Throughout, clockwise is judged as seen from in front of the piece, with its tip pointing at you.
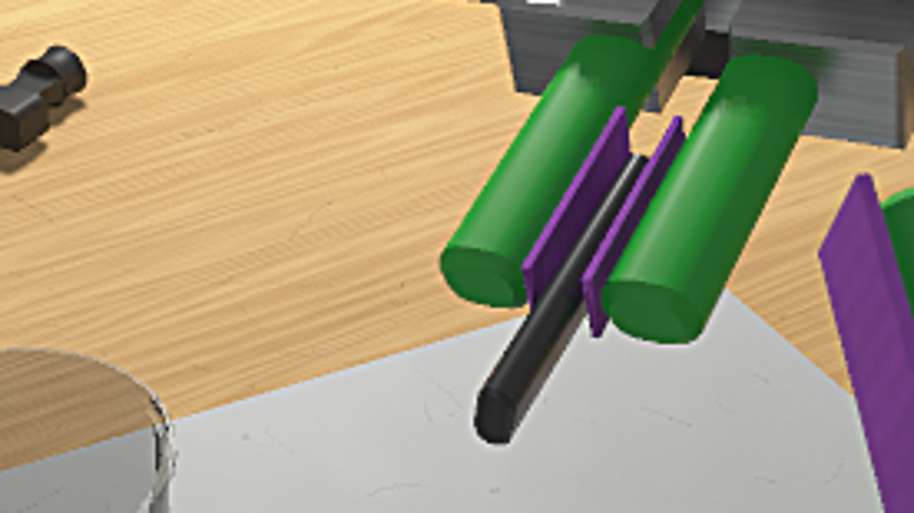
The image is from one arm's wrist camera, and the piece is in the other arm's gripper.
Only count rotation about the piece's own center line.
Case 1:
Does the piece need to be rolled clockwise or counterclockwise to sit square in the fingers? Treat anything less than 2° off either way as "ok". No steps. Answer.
counterclockwise
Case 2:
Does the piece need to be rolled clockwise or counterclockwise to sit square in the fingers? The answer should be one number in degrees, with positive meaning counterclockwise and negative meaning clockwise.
17
